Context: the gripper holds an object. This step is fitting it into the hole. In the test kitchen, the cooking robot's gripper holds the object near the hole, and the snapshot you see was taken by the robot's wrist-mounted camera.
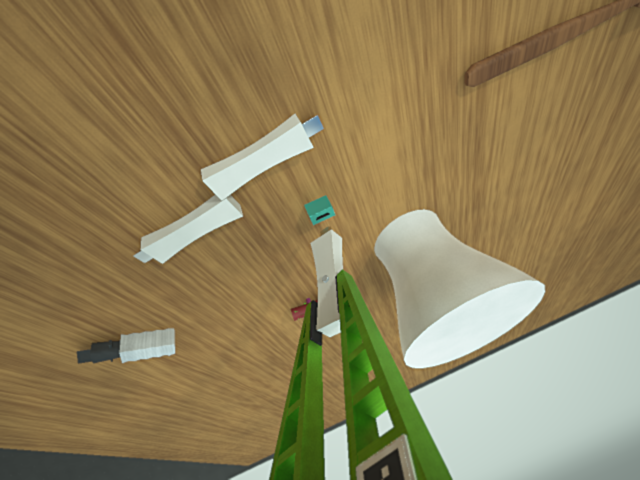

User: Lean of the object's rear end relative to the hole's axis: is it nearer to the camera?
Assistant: yes
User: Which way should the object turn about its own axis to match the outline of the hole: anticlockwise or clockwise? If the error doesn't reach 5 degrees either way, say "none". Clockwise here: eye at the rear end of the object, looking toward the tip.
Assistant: clockwise
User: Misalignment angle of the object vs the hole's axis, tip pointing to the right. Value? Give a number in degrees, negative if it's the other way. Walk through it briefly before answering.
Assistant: Tip at (325, 229)
50 mm back along its center line: (332, 295)
If it were straight, that would be at (355, 291)
The difference has a component of 22.1 px to the left
At about 1.87 px/mm, that's 22.1 / 1.87 = 11.8 mm
Its rear end leans asin(11.8 / 50) = 14° that way, so its tip points to the right
=> 14
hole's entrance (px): (322, 216)
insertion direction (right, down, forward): [-0.32, -0.69, 0.65]
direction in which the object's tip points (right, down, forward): [-0.07, -0.72, 0.69]
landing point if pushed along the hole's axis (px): (319, 218)
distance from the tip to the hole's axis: 2.5 mm
